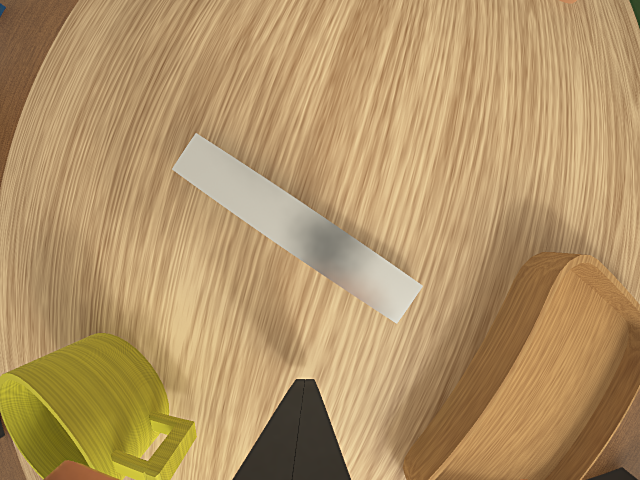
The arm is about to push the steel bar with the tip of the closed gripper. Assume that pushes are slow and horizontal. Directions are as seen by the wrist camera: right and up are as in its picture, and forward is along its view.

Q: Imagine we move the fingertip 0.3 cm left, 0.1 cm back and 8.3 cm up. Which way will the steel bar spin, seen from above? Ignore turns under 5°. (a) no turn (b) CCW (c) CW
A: b

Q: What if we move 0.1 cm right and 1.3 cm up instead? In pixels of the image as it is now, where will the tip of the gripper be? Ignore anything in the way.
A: (307, 360)

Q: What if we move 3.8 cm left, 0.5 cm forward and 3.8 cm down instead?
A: (245, 428)
